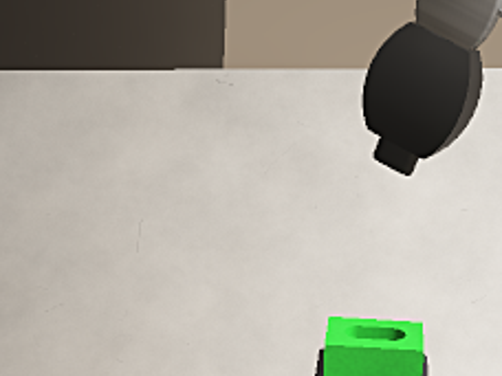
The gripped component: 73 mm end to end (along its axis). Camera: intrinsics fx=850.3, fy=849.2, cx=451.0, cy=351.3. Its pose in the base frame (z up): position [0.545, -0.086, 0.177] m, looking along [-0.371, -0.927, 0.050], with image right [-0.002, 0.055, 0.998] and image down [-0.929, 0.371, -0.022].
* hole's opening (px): (375, 333)
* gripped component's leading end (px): (391, 165)
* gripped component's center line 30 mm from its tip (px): (446, 33)
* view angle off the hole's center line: 63°
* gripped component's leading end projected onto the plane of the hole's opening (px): (388, 220)
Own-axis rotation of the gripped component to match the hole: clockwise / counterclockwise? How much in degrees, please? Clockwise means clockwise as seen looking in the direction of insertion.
counterclockwise, 22°
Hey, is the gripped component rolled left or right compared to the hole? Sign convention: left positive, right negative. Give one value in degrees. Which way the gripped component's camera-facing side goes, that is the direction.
22
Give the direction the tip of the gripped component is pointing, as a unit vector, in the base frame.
[-0.91, -0.14, -0.40]
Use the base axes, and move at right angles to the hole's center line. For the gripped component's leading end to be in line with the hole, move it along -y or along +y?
+y
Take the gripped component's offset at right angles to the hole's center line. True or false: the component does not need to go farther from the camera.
True
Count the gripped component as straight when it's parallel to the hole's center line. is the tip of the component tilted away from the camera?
yes
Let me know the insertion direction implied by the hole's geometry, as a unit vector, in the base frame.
[-0.99, -0.10, -0.10]
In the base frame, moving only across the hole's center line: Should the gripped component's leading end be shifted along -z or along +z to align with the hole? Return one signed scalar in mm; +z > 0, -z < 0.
-1.5
